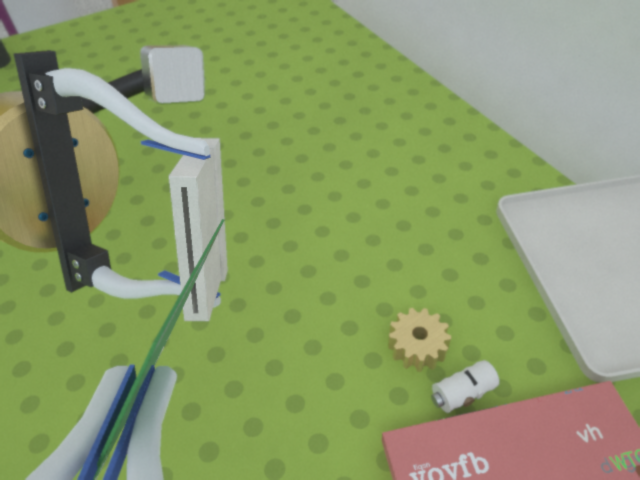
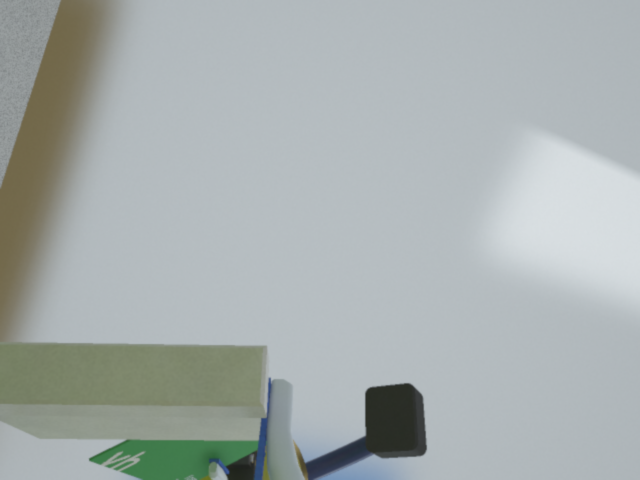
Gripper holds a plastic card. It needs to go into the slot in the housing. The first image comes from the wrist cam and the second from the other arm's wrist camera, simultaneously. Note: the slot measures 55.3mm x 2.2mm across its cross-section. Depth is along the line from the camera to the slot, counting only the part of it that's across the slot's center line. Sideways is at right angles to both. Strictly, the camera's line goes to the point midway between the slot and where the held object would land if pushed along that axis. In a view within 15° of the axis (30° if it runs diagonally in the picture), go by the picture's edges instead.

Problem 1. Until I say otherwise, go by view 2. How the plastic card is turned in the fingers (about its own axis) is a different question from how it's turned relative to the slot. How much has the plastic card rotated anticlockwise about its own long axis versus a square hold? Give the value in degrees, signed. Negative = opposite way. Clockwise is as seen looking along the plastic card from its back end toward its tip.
-26
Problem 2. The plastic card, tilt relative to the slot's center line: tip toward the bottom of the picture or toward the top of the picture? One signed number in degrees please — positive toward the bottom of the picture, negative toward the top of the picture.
-1
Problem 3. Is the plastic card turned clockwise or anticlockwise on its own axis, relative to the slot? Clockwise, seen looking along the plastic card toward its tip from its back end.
clockwise
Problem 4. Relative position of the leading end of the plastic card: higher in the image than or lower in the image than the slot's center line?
higher
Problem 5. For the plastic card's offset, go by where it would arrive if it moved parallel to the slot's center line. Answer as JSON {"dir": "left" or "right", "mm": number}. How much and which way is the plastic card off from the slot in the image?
{"dir": "left", "mm": 1.6}
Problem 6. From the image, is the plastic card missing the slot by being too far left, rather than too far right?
Yes
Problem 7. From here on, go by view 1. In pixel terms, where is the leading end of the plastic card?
(193,283)
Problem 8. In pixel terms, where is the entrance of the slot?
(190,253)
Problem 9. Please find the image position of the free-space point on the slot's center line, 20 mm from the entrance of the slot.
(179,279)
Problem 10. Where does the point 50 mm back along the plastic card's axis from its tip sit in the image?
(154,356)
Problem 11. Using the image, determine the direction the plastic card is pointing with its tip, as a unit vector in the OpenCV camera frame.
[-0.02, -0.34, 0.94]
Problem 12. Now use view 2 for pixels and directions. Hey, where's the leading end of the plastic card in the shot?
(169,419)
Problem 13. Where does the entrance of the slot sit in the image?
(157,421)
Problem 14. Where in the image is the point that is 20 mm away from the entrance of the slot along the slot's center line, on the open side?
(171,435)
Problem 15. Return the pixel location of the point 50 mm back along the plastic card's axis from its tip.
(210,448)
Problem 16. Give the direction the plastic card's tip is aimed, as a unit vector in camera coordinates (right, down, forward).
[-0.09, -0.50, -0.86]
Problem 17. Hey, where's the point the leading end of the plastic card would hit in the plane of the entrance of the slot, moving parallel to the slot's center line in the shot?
(154,404)
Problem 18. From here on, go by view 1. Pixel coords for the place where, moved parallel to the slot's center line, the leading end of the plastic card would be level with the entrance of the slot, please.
(202,257)
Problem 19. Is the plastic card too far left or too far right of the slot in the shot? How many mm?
Right, 5.0 mm
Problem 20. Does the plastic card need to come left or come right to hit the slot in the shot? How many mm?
Left, 5.0 mm
